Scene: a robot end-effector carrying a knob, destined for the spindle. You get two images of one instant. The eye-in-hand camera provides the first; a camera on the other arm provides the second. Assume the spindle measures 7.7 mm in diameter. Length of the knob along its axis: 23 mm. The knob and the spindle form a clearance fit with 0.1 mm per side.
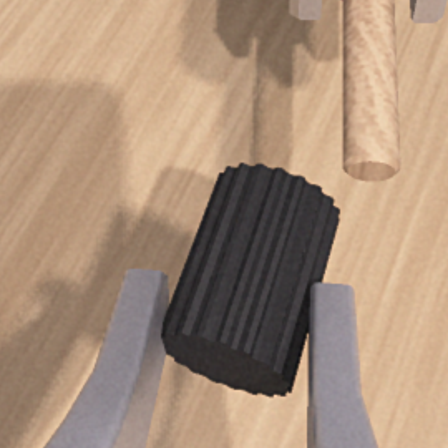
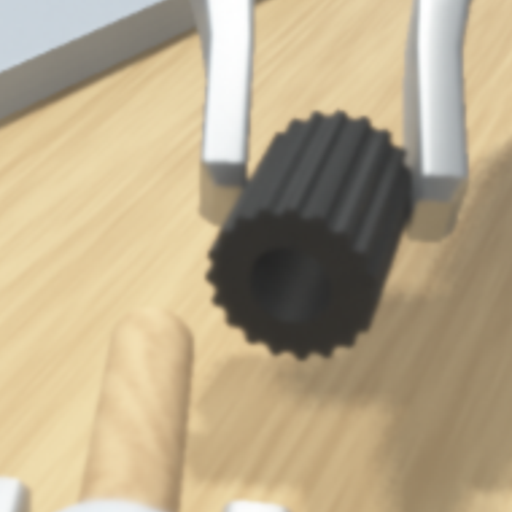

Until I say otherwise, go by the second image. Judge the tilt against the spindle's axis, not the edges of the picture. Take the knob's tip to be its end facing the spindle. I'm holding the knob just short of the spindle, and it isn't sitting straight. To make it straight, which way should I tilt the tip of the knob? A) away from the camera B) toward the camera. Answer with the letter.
B
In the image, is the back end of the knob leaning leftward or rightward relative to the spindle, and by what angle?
Rightward, 14°
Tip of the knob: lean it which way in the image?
Right
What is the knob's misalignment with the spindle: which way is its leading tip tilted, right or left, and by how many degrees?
Left, 14 degrees
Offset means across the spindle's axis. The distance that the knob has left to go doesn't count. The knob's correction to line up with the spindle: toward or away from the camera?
Away
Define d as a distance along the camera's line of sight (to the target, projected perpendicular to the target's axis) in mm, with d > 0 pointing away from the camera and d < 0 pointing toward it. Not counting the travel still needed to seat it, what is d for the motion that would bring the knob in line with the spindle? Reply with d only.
3.4
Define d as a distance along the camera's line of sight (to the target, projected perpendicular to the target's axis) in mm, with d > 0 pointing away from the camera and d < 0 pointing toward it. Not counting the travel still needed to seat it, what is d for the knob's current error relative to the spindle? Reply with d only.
-3.4
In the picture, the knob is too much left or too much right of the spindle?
Too much right
